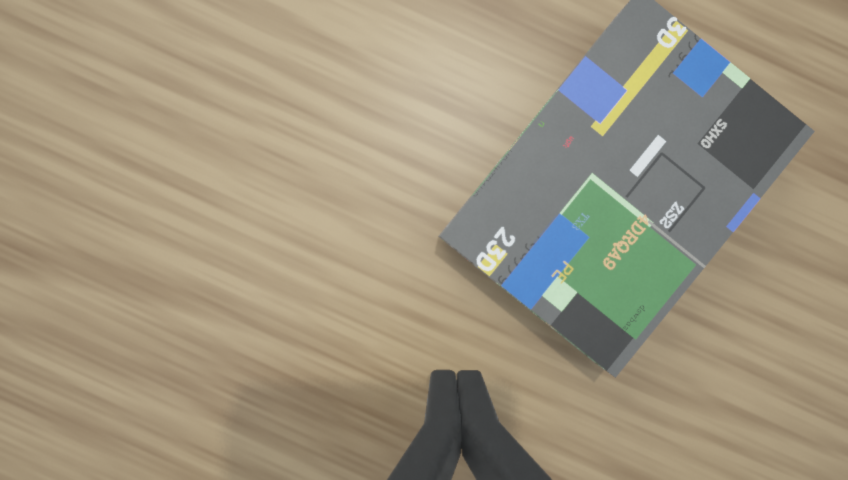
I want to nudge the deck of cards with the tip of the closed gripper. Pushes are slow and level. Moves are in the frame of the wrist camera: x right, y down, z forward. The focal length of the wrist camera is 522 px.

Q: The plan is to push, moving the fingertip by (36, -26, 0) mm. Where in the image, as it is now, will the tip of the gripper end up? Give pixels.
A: (584, 295)

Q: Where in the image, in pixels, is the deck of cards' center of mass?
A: (615, 186)

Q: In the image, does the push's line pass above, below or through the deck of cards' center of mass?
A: Below it

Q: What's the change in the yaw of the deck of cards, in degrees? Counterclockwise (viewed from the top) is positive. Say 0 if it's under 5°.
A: 12

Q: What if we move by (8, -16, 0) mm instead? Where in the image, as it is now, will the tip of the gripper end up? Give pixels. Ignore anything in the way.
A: (485, 333)
